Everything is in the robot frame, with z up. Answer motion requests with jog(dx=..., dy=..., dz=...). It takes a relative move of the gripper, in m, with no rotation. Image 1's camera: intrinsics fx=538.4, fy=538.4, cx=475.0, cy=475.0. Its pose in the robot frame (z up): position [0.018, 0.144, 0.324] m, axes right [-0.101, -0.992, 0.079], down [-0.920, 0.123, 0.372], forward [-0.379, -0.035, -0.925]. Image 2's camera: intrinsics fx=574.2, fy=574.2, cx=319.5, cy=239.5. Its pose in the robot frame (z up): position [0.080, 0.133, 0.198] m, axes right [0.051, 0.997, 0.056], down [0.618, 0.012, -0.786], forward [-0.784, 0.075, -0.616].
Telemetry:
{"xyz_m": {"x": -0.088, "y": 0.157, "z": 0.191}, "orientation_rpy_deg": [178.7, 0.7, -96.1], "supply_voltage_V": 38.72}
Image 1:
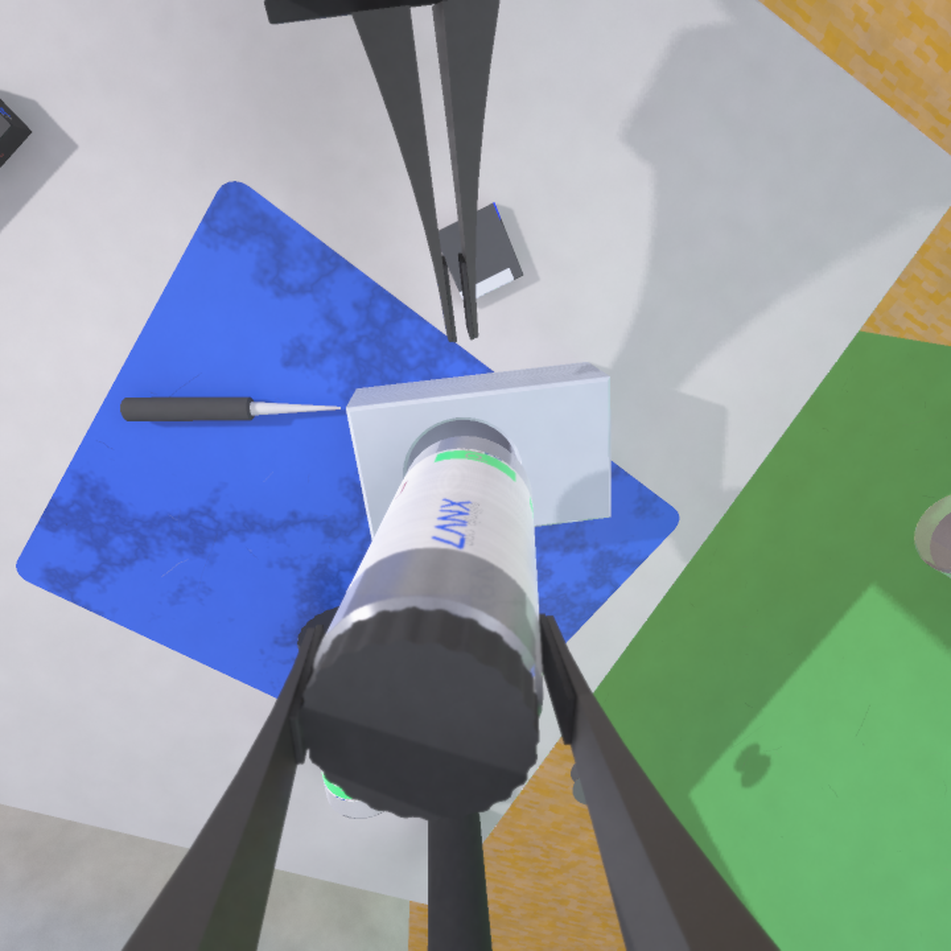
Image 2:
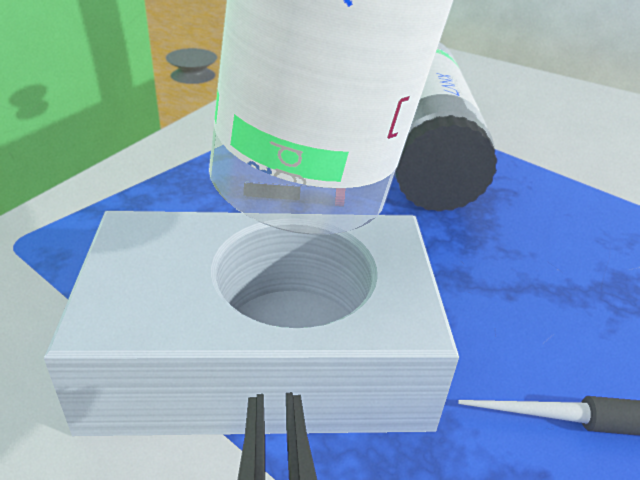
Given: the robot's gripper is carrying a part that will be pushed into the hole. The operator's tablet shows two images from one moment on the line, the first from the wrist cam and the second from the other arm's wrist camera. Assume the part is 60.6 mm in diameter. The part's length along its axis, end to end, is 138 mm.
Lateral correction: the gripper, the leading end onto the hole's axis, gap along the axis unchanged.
jog(dx=-0.008, dy=0.000, dz=0.000)
